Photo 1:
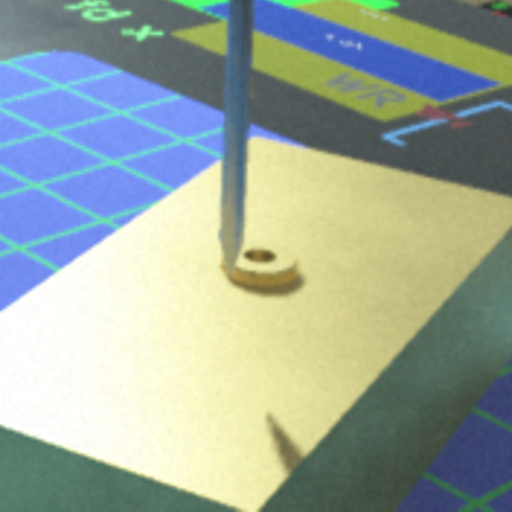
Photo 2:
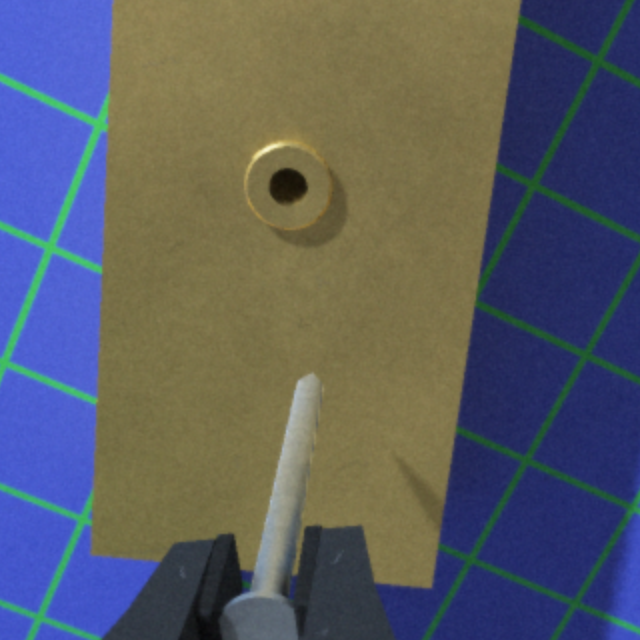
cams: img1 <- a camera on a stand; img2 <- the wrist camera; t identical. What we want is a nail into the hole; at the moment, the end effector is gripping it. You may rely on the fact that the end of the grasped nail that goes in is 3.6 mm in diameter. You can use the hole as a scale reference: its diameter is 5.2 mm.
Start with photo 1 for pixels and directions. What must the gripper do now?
Move the nail 4.1 mm right and 23.8 mm farther from the camera. Then guide it straight in.
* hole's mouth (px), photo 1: x=259, y=255
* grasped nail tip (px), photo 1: x=230, y=275
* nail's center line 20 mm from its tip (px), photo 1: x=235, y=139
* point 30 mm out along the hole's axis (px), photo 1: x=270, y=68
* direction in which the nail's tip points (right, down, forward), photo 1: [-0.02, 0.98, 0.19]
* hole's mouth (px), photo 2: x=288, y=187
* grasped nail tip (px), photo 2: x=312, y=375
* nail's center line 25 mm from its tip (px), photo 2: x=298, y=447
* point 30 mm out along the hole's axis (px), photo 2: x=268, y=241
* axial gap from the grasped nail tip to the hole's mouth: 7.6 mm
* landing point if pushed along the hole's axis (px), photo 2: x=315, y=356
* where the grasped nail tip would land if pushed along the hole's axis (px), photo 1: x=227, y=326

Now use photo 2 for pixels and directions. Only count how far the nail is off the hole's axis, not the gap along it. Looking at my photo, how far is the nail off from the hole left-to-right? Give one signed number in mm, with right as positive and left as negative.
+9.0 mm

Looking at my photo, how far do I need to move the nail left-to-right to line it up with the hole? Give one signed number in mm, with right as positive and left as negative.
-9.0 mm
